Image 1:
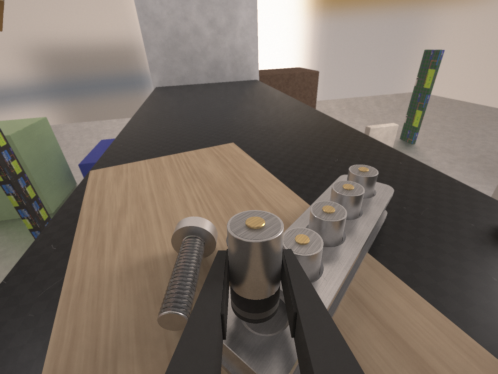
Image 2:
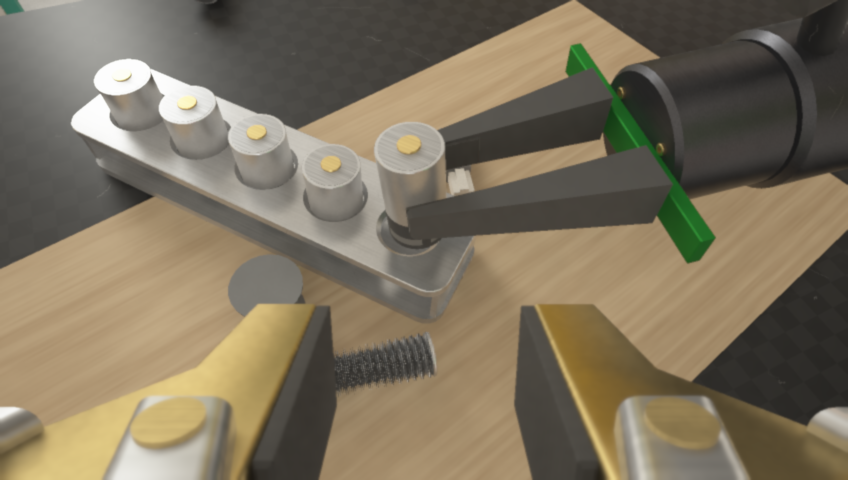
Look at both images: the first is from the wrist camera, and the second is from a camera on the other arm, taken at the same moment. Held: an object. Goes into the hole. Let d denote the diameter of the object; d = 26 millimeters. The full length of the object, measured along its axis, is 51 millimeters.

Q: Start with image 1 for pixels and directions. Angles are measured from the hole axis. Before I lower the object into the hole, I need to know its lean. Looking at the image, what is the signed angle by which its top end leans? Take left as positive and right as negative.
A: -2°
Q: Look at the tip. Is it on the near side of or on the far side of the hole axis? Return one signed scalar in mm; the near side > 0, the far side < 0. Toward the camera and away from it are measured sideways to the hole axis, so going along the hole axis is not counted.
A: +2.6
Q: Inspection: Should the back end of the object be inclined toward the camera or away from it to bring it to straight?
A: The back end should be inclined 6° toward the camera.
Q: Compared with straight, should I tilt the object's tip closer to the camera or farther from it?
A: Farther from the camera.
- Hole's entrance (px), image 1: (265, 308)
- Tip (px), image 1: (255, 301)
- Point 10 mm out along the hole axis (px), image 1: (265, 297)
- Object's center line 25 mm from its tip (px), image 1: (255, 266)
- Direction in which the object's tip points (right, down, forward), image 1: [0.01, 0.91, 0.42]
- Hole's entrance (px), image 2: (409, 227)
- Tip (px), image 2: (418, 225)
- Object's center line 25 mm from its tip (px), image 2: (414, 189)
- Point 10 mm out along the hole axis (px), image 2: (409, 215)
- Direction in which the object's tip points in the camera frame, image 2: [0.05, 0.56, 0.83]
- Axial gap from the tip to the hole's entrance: 9.7 mm
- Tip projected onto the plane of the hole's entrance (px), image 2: (417, 237)
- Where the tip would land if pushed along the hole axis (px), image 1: (255, 312)
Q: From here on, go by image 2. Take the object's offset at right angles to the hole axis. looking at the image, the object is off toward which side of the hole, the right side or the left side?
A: the right side
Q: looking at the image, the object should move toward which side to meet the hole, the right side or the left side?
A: the left side
